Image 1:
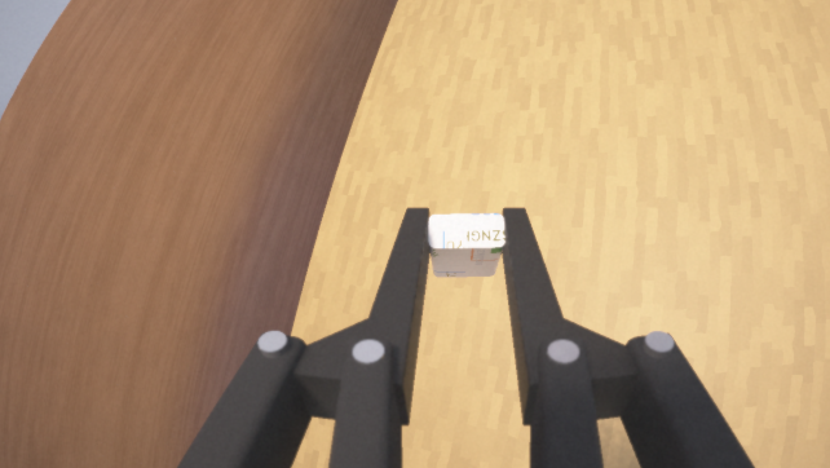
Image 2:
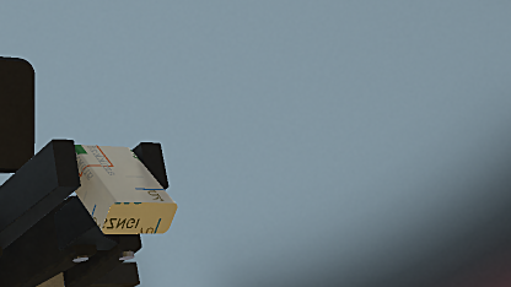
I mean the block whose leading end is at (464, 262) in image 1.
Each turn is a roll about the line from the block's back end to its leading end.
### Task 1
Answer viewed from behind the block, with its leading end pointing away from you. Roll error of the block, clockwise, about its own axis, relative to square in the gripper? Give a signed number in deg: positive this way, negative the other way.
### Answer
-2
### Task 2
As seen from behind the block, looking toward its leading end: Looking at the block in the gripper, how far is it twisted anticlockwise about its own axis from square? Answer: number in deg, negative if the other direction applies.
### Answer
2
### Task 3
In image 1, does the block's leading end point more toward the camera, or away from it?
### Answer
Away
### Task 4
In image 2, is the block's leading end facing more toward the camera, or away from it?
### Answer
Toward
